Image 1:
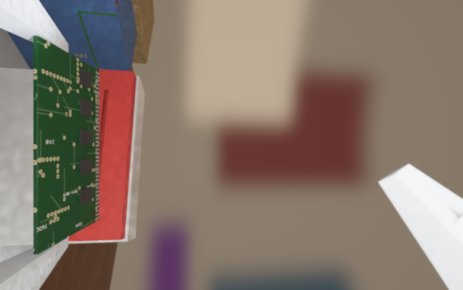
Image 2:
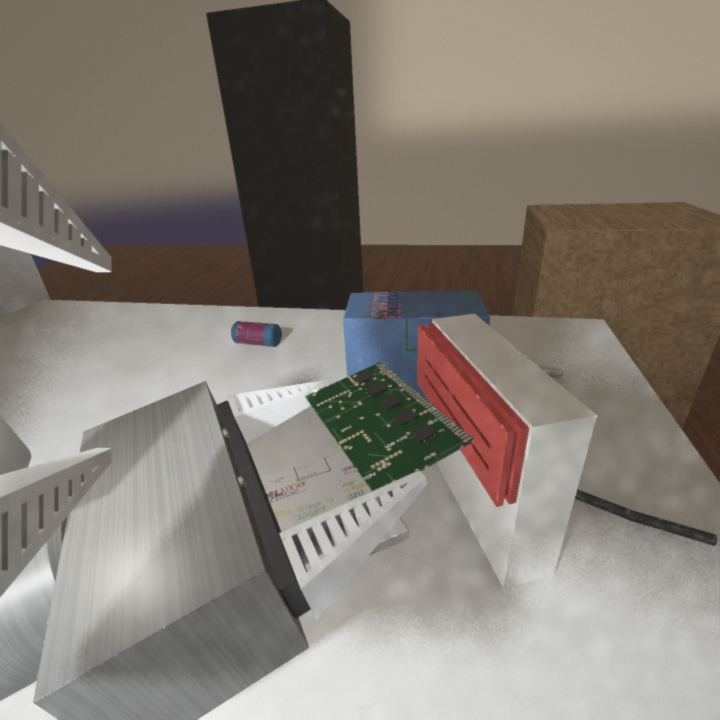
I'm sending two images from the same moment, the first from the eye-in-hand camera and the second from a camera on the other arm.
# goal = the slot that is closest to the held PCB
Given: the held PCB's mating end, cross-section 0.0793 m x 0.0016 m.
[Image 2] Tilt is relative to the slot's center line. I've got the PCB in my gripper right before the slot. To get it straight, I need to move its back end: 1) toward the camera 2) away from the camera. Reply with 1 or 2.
2
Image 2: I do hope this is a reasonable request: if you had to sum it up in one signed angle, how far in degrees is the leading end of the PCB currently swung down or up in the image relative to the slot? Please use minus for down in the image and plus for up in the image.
+16°
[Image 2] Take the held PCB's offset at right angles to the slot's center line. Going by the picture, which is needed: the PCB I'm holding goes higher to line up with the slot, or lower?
lower
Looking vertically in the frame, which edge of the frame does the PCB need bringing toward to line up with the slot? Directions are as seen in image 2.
The bottom edge
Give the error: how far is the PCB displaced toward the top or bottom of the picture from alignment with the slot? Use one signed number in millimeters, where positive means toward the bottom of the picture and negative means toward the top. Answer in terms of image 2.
-3 mm
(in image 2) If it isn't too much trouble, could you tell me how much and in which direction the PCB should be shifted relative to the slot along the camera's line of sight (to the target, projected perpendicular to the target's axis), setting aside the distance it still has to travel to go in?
2 mm away from the camera
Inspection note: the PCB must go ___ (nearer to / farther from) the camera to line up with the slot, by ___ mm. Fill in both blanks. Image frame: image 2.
Farther from, 2 mm
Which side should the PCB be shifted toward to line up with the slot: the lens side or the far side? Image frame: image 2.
the far side
